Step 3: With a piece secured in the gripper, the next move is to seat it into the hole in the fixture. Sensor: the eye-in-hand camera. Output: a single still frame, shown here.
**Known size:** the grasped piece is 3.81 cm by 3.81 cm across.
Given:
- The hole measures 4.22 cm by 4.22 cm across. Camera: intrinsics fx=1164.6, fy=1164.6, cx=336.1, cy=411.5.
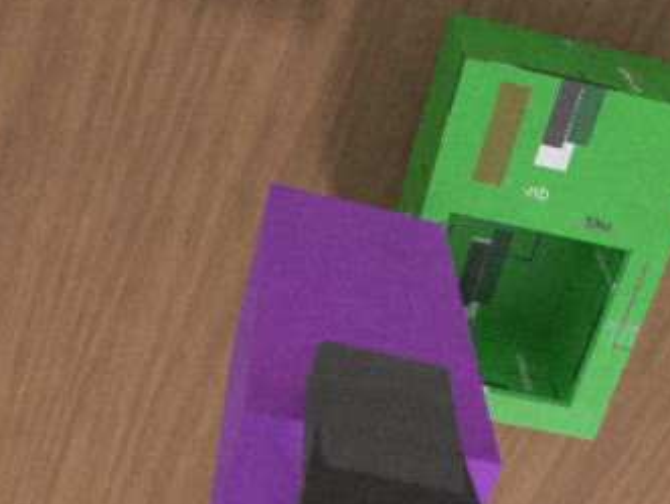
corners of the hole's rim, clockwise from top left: (450, 213), (628, 251), (567, 404), (403, 371)

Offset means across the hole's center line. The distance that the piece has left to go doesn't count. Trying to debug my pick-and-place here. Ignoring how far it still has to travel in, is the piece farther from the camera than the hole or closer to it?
Closer

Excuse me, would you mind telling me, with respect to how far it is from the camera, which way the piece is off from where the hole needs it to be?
Too near the camera
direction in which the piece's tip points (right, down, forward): [-0.01, -0.50, 0.86]
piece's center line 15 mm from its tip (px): (336, 312)

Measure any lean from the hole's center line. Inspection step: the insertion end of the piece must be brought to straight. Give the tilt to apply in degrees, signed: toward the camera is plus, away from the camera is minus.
2°

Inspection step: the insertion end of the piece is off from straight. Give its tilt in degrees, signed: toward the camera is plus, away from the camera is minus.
-2°
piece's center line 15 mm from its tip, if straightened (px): (335, 314)
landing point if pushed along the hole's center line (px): (335, 261)
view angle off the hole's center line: 29°
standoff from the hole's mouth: 11.3 mm
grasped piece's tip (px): (335, 282)
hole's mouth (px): (512, 313)
